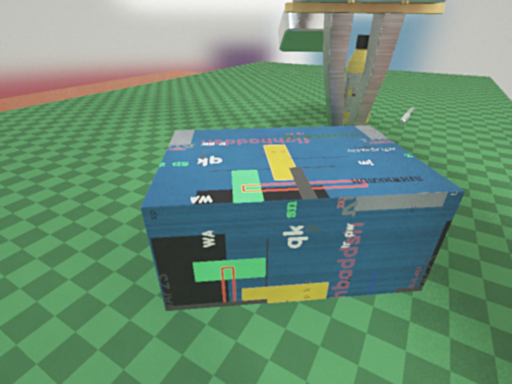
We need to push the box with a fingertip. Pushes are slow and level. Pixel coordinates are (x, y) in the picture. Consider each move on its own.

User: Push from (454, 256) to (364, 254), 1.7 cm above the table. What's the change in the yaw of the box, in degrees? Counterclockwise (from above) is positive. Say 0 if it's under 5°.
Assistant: -12

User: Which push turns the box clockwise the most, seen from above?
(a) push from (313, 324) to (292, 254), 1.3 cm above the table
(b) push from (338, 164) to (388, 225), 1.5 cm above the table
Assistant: (b)

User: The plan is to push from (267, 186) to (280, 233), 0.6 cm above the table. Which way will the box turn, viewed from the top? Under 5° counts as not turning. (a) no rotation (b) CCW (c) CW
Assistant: a

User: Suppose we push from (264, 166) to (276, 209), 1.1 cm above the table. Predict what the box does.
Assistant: It slides along with almost no turn.

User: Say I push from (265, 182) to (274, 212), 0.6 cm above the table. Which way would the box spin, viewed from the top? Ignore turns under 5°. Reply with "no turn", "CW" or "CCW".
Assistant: no turn

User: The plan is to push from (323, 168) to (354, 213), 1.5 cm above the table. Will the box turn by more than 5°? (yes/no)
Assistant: yes

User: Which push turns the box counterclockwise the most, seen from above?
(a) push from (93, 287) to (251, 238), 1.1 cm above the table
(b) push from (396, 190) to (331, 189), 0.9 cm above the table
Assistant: (b)
